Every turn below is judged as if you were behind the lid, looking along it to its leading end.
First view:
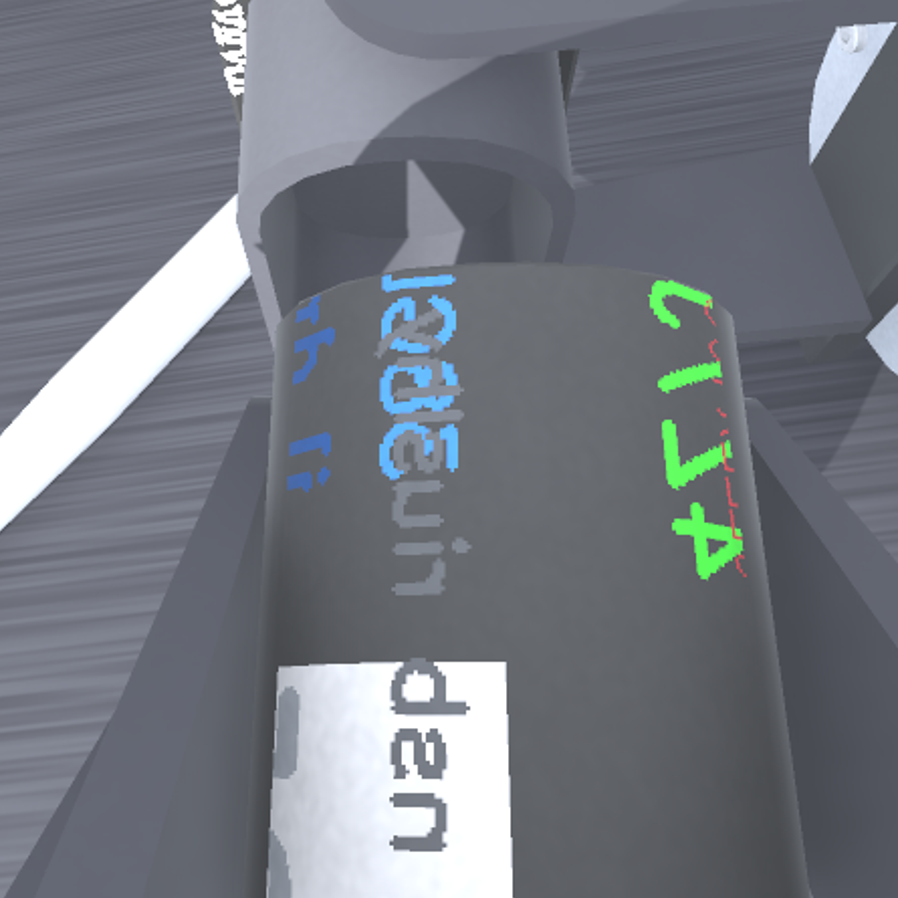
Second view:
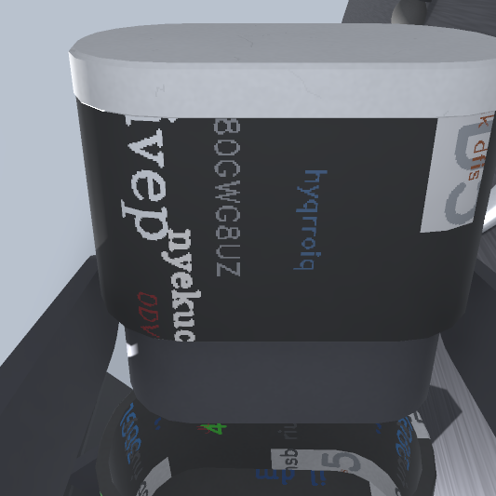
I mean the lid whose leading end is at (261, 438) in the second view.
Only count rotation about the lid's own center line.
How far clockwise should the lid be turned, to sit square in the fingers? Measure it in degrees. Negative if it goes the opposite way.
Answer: 4

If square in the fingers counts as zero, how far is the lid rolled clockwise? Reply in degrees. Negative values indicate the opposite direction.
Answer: -4
